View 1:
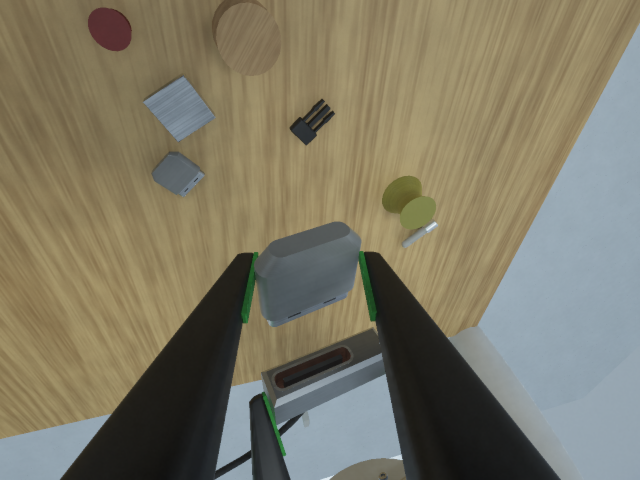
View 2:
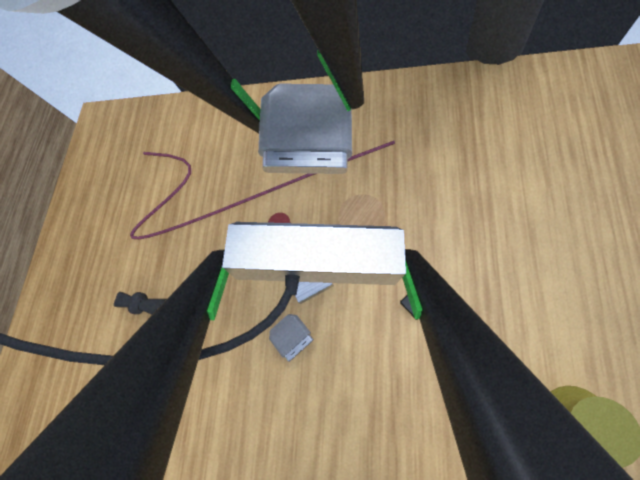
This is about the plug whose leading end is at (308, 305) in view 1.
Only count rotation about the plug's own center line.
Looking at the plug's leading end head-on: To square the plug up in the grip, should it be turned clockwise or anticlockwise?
Anticlockwise
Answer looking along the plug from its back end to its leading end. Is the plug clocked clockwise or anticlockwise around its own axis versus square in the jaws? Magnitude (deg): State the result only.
26° anticlockwise
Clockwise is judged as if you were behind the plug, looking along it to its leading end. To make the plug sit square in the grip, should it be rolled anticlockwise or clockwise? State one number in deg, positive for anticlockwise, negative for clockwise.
-26
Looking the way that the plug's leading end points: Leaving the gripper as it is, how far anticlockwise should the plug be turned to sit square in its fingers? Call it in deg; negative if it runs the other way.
-26
